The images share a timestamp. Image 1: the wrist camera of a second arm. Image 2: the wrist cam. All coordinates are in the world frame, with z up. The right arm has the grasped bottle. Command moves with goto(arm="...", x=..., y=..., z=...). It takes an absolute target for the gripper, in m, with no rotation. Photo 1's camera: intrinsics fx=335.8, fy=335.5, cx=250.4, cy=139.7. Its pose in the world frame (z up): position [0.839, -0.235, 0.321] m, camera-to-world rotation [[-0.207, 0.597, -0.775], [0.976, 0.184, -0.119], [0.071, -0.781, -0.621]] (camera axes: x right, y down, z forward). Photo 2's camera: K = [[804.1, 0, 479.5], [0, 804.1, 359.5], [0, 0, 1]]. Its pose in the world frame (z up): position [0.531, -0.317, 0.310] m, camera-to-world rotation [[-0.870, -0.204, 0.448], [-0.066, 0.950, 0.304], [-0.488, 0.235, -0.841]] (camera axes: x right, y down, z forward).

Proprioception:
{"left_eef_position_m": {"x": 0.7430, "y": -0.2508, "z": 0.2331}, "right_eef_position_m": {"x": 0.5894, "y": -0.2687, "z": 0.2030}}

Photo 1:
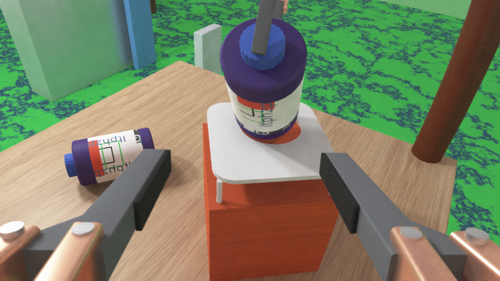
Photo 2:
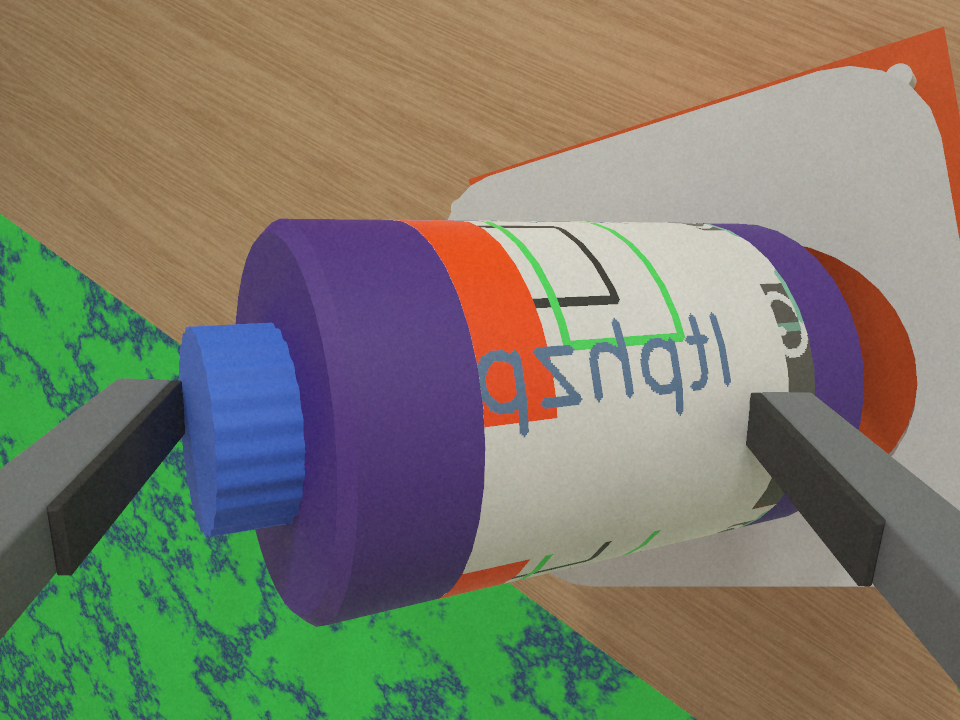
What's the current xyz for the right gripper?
{"x": 0.5894, "y": -0.2687, "z": 0.2030}
